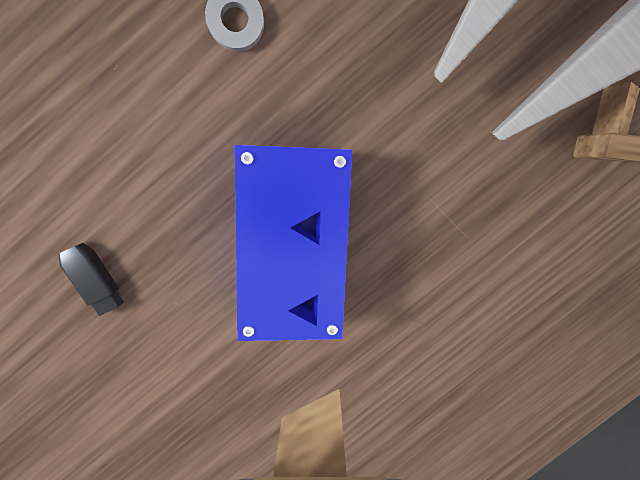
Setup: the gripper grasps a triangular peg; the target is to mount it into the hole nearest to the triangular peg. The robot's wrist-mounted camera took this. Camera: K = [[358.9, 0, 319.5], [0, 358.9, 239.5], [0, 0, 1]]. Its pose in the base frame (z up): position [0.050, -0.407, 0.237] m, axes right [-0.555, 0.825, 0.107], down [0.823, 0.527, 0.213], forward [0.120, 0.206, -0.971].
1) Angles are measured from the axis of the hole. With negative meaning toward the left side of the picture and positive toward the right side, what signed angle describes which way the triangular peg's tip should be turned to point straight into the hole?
-6°
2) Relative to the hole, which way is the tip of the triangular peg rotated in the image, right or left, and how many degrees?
Right, 6 degrees
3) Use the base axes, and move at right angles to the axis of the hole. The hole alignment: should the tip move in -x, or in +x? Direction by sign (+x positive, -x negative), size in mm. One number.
6.3
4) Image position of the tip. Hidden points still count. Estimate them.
[320, 414]
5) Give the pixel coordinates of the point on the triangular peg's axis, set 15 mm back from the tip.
[320, 465]
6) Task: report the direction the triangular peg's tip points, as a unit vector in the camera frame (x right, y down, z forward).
[0.00, -0.23, 0.97]
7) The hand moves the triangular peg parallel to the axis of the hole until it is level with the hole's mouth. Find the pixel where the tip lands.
[300, 292]
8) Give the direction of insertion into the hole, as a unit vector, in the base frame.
[0.00, 0.00, -1.00]
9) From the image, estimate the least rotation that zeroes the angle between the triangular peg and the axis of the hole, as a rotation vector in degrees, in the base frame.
[-4, -4, 0]
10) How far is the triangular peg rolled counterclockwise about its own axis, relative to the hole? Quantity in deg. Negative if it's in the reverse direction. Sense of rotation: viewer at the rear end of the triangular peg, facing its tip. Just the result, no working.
2
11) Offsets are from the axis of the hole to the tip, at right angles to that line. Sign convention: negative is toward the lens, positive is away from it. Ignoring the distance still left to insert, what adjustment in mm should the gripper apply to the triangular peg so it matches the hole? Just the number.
10.1
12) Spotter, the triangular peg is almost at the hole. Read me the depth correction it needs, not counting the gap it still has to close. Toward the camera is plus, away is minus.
-10.1 mm
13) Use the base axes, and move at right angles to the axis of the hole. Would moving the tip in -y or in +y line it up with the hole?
+y
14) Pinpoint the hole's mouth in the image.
[307, 310]
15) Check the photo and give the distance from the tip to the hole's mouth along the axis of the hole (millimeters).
87.0 mm
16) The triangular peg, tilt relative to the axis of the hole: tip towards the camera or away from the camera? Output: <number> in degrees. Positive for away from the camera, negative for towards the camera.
0
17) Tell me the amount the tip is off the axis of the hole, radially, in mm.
10.2 mm
